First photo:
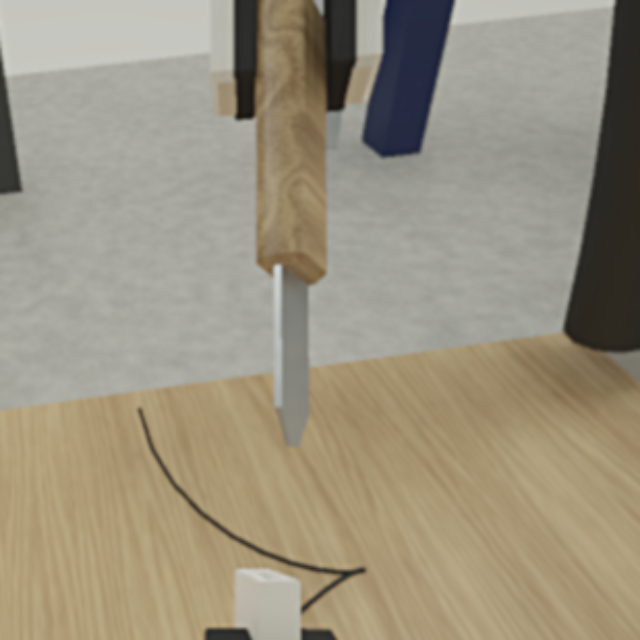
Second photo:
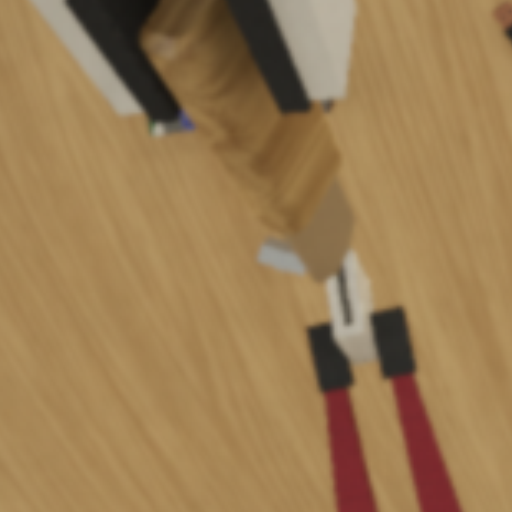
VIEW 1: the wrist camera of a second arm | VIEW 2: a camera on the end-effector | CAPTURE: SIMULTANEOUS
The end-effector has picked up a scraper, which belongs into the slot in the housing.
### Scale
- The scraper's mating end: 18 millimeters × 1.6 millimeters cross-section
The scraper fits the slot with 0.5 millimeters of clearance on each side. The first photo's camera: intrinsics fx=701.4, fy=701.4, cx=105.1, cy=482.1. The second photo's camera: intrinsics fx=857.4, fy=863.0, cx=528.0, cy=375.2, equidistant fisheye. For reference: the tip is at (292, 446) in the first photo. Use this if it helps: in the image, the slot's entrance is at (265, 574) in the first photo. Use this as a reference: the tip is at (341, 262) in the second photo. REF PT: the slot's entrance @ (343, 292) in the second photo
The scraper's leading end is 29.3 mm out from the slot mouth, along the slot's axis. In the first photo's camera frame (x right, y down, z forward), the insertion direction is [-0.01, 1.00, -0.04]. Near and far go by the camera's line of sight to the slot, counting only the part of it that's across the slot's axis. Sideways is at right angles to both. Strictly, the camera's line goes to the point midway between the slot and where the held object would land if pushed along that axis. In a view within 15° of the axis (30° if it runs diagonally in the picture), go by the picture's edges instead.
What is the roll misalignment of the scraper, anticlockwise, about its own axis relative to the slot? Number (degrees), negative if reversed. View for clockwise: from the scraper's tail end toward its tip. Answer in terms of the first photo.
-36.1

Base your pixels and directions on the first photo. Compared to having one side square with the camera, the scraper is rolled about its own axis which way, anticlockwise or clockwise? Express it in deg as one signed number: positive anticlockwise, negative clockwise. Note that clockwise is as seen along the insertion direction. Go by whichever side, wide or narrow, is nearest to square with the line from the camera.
-20.1

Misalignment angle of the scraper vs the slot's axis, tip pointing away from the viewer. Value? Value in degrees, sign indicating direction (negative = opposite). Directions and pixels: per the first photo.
0.0

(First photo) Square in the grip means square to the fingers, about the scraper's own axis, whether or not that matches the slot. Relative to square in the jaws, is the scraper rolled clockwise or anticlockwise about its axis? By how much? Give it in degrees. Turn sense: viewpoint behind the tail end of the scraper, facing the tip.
Clockwise, 23.8 deg

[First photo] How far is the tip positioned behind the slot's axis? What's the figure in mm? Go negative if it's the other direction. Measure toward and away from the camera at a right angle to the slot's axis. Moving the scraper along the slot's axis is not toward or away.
-3

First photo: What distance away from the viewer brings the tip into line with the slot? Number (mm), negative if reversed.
3

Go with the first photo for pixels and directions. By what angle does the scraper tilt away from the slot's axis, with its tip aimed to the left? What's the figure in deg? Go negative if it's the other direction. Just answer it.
-0.3

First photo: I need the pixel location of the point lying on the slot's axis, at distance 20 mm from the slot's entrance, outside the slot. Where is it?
(265, 487)

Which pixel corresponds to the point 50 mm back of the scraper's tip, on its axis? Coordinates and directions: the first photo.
(292, 229)

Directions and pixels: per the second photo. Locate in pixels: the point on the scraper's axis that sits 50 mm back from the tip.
(288, 164)

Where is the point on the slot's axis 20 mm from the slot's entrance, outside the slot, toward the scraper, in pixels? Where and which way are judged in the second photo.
(327, 265)

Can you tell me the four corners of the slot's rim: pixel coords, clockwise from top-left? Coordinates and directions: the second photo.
(334, 261), (342, 259), (352, 323), (343, 325)

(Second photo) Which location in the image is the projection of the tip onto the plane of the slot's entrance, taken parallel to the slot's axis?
(363, 302)

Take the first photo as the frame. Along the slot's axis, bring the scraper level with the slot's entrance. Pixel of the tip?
(292, 576)

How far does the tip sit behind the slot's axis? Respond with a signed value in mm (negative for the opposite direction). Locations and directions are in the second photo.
-6

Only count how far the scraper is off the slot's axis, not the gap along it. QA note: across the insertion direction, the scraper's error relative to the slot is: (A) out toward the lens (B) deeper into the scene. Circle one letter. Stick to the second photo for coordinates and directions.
A
